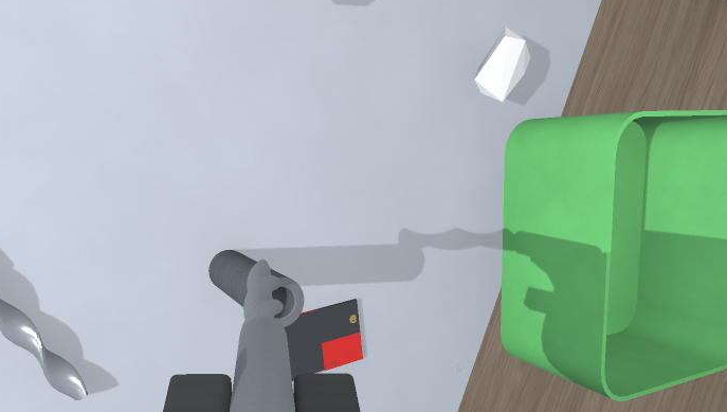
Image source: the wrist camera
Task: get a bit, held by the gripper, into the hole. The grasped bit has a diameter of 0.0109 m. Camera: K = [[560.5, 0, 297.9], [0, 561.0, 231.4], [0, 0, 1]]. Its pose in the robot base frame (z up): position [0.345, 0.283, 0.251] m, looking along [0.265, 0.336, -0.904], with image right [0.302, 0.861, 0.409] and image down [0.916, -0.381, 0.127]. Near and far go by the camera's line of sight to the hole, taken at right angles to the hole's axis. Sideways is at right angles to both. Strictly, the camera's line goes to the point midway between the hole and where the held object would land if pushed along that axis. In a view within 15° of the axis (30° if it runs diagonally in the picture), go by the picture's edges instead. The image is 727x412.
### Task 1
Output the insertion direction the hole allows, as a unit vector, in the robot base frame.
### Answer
[0.00, 0.00, -1.00]
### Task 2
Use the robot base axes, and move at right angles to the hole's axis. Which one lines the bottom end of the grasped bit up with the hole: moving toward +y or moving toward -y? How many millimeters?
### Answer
3 mm +y
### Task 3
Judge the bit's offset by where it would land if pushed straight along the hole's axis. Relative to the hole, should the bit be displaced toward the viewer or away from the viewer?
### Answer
Away from the viewer
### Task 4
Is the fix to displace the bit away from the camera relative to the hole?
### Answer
Yes
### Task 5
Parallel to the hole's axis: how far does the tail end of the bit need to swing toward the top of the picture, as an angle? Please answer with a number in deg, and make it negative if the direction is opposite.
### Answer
12
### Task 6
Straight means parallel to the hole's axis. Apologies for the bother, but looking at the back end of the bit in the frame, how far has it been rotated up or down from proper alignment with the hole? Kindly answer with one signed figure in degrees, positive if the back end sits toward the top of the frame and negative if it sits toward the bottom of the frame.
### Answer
-12°
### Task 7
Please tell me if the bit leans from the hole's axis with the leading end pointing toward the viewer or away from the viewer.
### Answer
Away
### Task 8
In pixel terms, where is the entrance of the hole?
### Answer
(280, 302)
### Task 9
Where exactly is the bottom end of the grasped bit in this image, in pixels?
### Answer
(263, 274)
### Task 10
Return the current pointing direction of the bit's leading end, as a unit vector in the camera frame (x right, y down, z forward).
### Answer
[-0.06, -0.15, 0.99]
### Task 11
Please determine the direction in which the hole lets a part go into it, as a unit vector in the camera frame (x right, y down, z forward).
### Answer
[-0.41, -0.13, 0.90]
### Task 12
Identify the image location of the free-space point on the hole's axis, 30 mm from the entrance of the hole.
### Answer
(317, 326)
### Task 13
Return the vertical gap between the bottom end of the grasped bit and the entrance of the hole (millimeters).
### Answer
3
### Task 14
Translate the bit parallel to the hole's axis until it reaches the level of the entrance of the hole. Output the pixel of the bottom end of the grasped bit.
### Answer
(260, 272)
